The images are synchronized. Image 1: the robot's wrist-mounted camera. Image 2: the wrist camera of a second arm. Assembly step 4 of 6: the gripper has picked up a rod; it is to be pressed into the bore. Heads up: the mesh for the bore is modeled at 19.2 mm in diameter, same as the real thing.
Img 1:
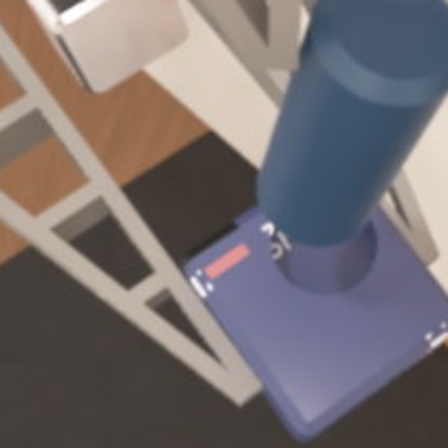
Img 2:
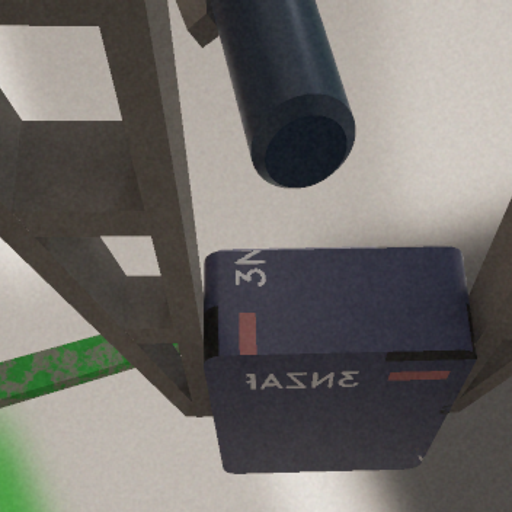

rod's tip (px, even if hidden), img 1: [313, 196]
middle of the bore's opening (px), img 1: [324, 242]
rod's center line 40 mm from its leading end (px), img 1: [381, 53]
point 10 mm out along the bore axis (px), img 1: [328, 227]
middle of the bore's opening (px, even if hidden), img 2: [295, 299]
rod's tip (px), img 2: [306, 153]
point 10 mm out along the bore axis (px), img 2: [292, 246]
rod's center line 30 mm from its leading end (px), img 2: [268, 25]
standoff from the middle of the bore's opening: 27.2 mm
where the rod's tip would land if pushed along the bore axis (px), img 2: [314, 291]
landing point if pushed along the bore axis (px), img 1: [305, 243]

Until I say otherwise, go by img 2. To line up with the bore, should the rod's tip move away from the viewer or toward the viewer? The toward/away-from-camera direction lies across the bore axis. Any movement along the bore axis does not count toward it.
away

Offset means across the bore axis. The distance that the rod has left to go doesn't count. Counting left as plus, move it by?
3.0 mm

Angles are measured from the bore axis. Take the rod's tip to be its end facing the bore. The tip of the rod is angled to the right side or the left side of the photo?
It is angled to the right side.

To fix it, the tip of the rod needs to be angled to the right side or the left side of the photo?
It needs to be angled to the left side.

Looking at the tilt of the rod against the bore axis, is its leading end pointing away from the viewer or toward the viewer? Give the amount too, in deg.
away, 1°
